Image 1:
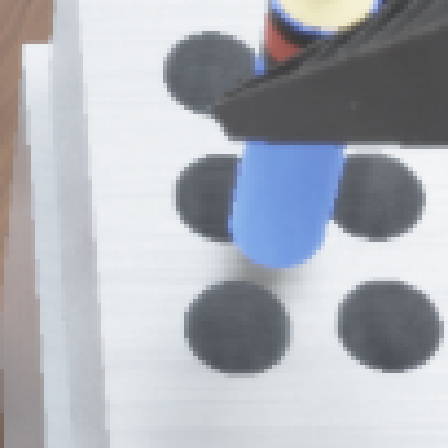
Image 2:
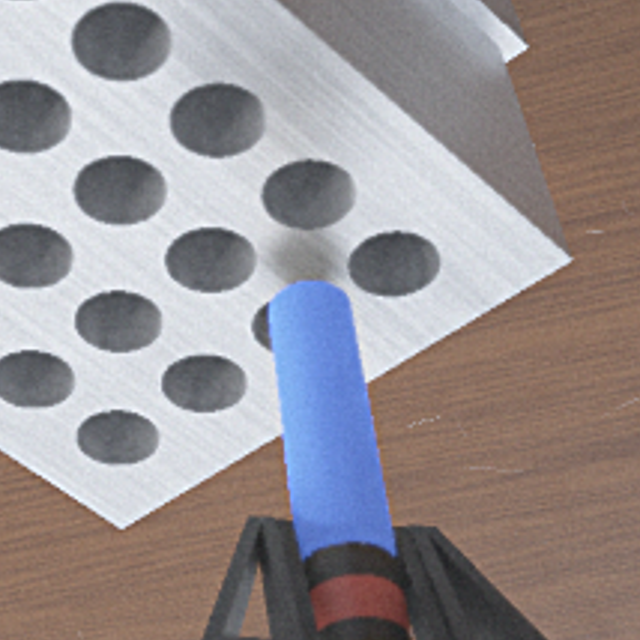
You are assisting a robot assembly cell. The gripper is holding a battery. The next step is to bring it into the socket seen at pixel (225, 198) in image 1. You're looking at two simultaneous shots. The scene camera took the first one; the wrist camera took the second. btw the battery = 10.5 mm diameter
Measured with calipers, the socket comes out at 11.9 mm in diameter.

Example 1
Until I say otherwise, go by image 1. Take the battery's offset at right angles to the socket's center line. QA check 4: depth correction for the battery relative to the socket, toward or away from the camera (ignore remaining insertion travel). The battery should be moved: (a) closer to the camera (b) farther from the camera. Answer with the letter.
b
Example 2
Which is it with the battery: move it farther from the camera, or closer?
Move it farther from the camera, 4.5 mm.
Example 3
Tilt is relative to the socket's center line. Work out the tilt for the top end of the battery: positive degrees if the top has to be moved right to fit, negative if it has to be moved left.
+1.8°
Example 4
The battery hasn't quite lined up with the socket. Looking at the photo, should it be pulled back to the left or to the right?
It should be pulled back to the left.
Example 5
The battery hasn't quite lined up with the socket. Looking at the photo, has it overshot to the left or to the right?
It has overshot to the right.
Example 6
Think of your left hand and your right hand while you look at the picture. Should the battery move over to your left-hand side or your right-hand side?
It should move over to the left-hand side.
